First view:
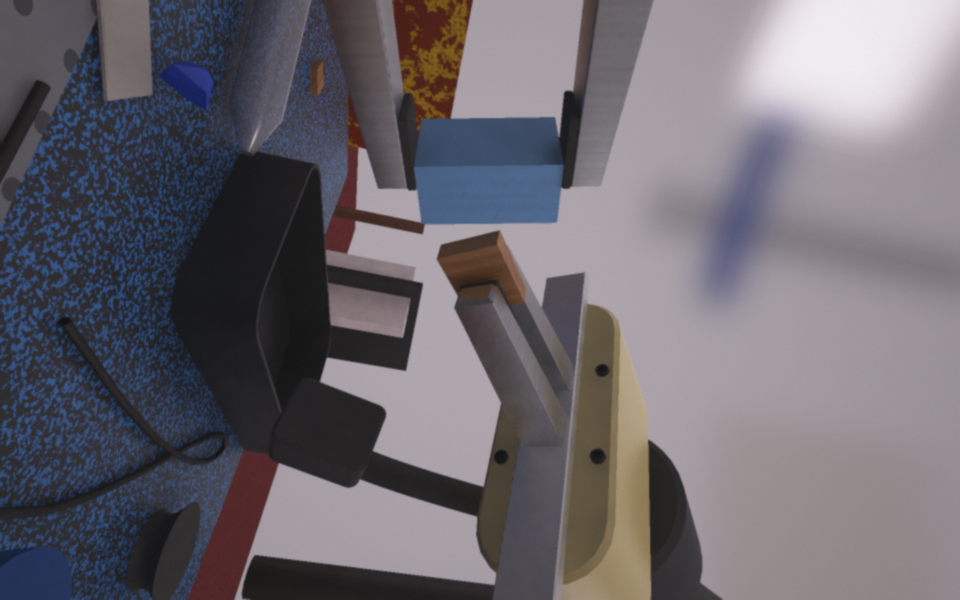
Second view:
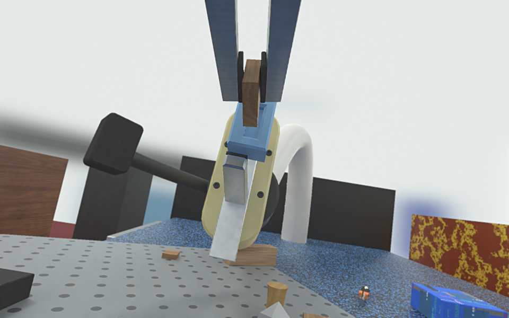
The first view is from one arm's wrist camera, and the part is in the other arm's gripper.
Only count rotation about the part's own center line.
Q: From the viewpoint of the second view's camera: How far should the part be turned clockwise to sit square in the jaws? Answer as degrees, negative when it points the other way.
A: -4
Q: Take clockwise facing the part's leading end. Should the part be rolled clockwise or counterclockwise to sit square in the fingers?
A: Clockwise
